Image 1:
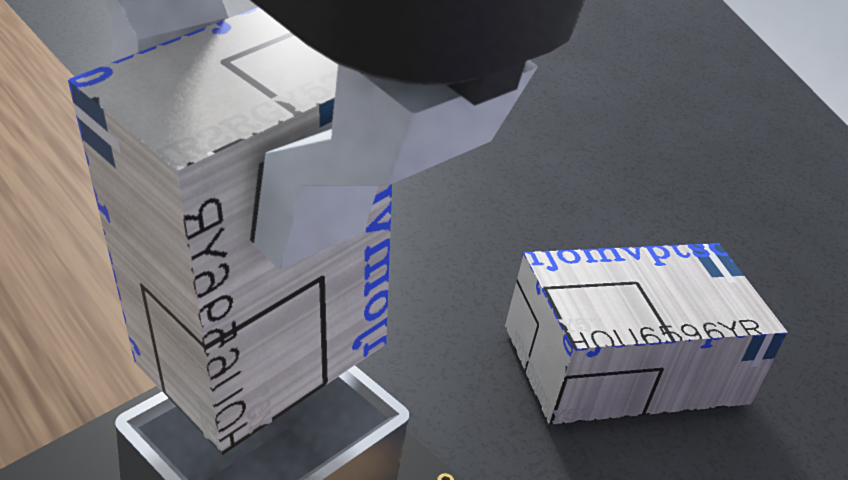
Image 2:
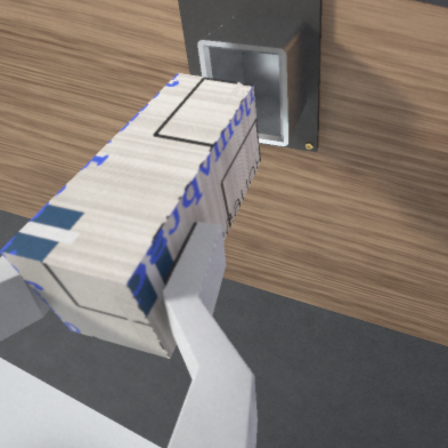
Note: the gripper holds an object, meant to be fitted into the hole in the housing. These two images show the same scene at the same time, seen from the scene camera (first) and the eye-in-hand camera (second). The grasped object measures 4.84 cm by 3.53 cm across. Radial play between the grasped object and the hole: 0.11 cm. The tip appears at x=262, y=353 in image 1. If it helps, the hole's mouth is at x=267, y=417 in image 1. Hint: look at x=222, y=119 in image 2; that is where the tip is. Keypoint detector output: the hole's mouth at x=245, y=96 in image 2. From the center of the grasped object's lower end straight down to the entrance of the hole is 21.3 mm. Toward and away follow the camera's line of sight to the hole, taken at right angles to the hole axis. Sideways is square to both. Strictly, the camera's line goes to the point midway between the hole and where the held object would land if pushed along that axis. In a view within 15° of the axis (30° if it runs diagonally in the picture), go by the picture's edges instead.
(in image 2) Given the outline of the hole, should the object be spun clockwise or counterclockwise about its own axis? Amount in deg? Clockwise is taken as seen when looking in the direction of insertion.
2 deg counterclockwise
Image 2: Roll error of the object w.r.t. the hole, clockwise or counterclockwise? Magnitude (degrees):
2 deg clockwise
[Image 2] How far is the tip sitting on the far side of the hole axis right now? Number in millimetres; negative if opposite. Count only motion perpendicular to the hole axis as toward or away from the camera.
2
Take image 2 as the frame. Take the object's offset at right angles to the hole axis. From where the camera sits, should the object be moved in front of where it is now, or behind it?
in front
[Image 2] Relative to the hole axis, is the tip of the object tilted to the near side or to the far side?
Near side
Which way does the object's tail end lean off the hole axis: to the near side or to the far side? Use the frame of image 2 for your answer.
Far side
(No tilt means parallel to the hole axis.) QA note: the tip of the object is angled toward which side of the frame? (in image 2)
Left
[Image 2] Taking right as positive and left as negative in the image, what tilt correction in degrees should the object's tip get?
4°
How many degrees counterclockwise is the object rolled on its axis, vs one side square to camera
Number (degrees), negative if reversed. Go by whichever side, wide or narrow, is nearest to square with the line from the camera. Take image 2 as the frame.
31
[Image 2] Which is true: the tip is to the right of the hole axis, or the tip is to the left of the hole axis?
Left
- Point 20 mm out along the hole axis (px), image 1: x=270, y=361
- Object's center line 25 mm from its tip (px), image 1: x=255, y=279
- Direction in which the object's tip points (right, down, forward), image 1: [-0.05, 0.74, 0.67]
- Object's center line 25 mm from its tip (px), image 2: x=194, y=160
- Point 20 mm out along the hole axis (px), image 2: x=228, y=117
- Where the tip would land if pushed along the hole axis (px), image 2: x=241, y=96
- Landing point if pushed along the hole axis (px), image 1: x=259, y=413
